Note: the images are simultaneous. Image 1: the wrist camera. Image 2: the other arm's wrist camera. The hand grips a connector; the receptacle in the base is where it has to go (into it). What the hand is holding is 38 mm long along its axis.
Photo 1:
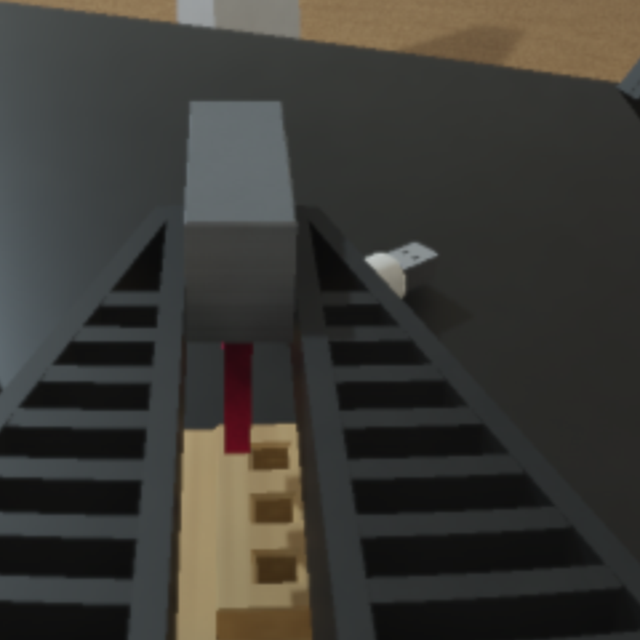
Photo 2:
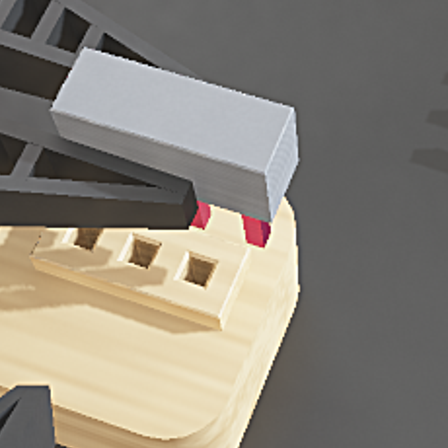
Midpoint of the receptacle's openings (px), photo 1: (273, 507)
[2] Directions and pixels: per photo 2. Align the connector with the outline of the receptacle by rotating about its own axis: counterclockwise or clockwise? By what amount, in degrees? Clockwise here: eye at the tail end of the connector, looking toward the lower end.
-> 0.0 deg
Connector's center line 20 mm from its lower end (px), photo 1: (237, 274)
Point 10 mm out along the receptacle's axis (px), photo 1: (274, 453)
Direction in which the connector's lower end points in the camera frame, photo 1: [0.00, 0.92, 0.38]
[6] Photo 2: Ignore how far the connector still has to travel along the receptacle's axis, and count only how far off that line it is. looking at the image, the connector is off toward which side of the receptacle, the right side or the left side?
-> the right side
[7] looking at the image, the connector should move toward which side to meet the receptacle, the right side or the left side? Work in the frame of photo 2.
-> the left side
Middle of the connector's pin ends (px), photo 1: (236, 393)
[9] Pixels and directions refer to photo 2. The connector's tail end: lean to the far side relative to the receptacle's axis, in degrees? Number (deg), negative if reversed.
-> -0.7
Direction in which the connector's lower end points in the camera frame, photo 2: [0.02, 0.42, 0.91]
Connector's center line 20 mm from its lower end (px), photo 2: (185, 165)
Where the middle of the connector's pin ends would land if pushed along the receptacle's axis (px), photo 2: (205, 248)
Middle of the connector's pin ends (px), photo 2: (199, 219)
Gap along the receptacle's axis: 11.7 mm
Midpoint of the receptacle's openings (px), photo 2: (139, 251)
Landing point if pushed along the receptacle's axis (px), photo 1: (237, 457)
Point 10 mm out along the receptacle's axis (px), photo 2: (132, 227)
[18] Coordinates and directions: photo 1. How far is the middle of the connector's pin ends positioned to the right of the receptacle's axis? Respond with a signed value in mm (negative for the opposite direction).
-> -5.2
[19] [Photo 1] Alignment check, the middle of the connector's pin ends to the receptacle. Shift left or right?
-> Right
